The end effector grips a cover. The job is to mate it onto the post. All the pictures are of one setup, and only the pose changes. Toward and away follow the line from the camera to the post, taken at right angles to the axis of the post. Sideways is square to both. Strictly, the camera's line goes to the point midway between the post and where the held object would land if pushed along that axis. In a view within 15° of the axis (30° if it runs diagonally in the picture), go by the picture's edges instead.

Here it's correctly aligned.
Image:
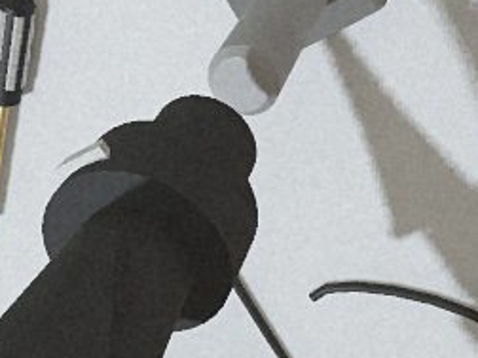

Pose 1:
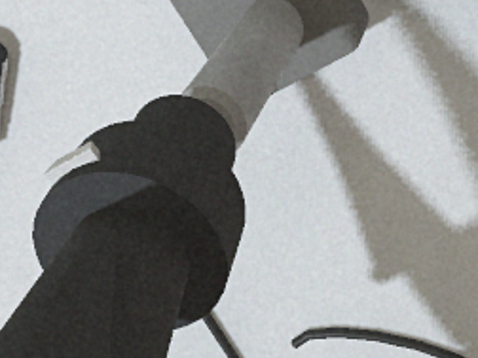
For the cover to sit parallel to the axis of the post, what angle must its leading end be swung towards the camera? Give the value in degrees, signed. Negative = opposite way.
-0.1
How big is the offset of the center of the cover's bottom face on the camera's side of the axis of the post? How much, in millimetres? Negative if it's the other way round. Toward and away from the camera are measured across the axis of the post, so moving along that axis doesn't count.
+2.7
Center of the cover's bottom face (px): (184, 143)

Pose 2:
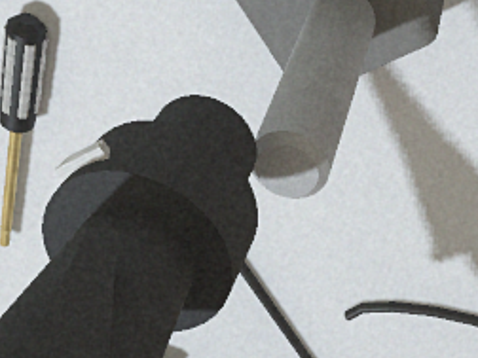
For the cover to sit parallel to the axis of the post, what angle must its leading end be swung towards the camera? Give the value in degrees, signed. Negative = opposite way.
+5.5
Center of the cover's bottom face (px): (205, 144)

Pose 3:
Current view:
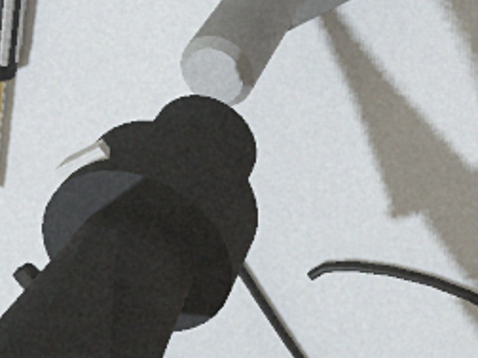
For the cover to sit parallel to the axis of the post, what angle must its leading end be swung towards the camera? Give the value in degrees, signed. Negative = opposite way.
+4.1
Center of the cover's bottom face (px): (205, 144)

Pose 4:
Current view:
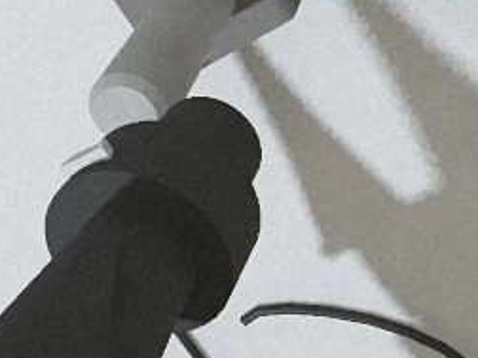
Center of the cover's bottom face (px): (210, 145)

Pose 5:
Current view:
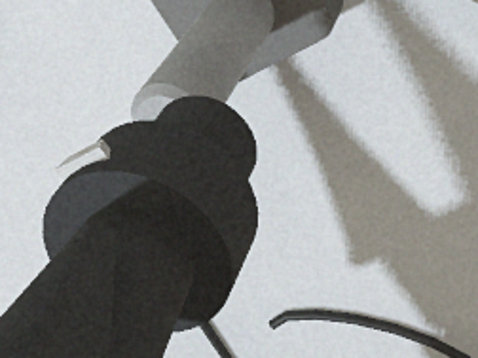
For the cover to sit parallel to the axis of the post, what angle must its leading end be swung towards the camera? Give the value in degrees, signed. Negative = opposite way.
0.0
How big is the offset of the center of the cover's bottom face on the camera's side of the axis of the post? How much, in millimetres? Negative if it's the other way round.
+9.3
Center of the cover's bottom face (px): (205, 144)

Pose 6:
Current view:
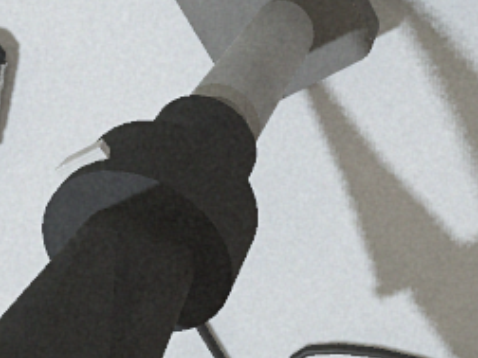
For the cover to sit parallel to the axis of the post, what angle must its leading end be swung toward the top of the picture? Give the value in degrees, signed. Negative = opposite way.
-5.0
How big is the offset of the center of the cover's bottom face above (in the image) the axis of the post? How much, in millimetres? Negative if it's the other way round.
+0.1
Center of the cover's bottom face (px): (205, 144)

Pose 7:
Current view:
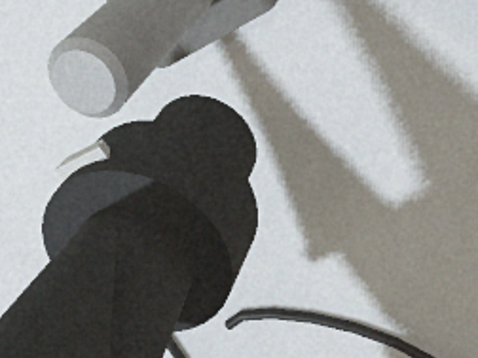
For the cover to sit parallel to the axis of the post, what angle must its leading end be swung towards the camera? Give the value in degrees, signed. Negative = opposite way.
-2.0
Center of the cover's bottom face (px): (205, 144)
